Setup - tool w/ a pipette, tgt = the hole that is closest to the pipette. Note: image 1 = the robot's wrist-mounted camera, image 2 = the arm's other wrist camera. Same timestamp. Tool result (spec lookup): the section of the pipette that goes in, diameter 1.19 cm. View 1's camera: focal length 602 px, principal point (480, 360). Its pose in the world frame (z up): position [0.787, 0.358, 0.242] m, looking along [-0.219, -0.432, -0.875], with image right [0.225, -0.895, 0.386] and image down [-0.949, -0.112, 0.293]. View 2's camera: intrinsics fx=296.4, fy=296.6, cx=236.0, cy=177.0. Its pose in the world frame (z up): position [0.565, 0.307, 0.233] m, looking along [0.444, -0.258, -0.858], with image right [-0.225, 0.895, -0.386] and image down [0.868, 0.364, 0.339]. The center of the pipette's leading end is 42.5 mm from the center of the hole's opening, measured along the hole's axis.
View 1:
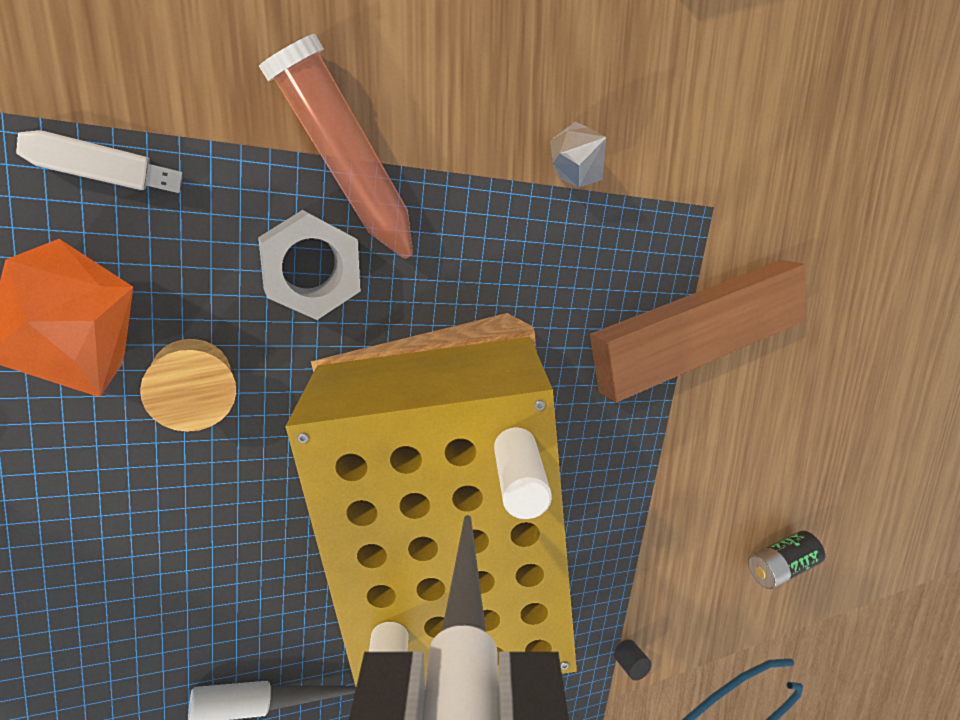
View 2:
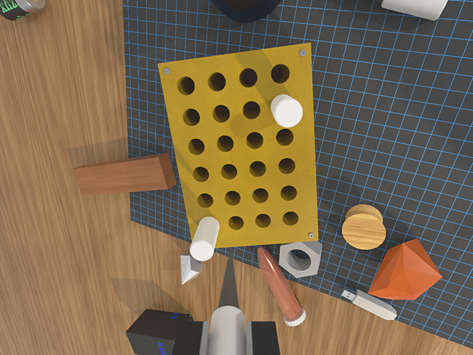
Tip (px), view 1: (467, 518)
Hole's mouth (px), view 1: (460, 452)
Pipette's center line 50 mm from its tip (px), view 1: (463, 638)
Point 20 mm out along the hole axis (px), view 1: (462, 480)
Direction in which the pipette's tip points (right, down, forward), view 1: [0.00, -0.34, 0.94]
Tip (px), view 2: (230, 253)
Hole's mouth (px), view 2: (236, 223)
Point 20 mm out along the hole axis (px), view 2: (234, 236)
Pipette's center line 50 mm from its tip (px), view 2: (228, 312)
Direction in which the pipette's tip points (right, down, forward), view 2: [0.00, -0.34, 0.94]
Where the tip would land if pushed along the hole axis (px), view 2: (234, 222)
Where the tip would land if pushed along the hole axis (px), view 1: (463, 452)
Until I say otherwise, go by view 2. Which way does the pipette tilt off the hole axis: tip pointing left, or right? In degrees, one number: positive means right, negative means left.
-4
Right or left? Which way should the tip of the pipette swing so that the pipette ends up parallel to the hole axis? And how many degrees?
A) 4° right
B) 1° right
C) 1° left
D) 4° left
A
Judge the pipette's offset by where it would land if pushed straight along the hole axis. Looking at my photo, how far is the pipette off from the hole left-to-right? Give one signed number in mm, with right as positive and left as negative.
-1 mm
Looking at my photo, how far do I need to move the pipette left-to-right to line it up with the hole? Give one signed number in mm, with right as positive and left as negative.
+1 mm
